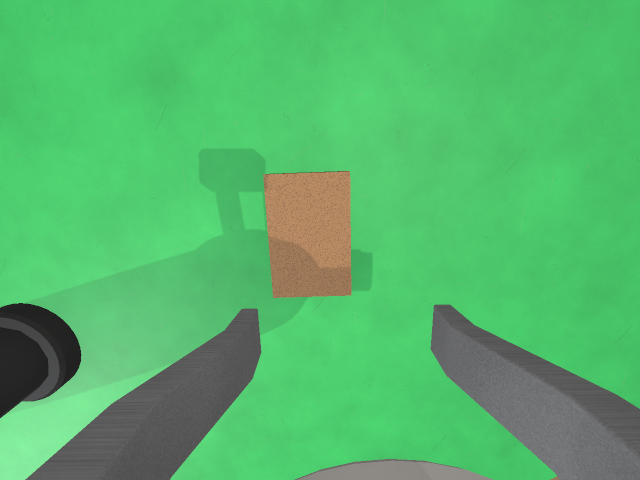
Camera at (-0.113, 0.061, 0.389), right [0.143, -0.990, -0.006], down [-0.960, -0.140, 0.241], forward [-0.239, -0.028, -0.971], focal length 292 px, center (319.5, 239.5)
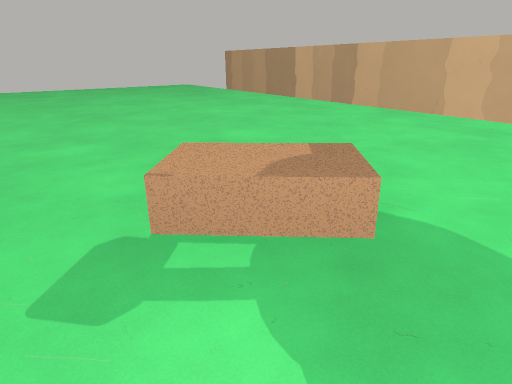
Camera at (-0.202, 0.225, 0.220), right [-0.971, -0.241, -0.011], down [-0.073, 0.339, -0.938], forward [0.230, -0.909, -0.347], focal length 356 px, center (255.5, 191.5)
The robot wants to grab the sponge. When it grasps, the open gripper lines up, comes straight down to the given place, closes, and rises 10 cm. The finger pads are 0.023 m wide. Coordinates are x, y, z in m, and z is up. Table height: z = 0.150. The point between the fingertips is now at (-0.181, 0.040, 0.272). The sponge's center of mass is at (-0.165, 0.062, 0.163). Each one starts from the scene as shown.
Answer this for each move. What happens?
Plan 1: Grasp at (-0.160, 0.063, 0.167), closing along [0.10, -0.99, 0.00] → It's held firmly, and lifts cleanly.
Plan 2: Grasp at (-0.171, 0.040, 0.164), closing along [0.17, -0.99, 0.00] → A finger hits the sponge on the way in.
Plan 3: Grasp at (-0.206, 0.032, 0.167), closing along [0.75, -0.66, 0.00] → It slips out as the fingers close.
